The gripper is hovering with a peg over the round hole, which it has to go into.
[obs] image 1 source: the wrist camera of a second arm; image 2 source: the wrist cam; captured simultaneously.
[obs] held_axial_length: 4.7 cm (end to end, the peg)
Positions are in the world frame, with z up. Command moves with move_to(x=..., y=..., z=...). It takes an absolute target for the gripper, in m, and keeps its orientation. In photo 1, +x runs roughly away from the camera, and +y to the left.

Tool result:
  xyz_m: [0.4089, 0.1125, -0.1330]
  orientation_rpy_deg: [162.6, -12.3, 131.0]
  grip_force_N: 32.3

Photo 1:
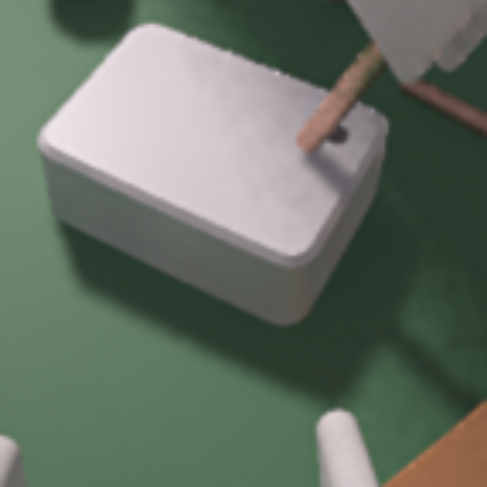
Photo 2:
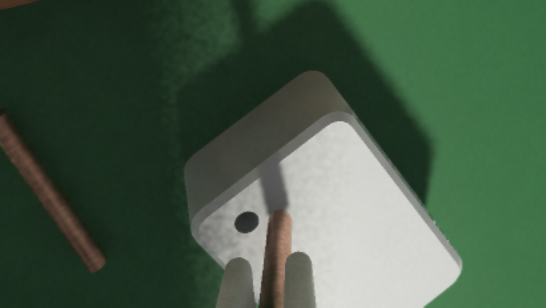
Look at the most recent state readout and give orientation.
[162.6, -12.3, 131.0]
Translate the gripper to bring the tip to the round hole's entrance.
move_to(x=0.4133, y=0.1070, z=-0.1350)
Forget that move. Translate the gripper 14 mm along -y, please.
move_to(x=0.4089, y=0.0985, z=-0.1330)
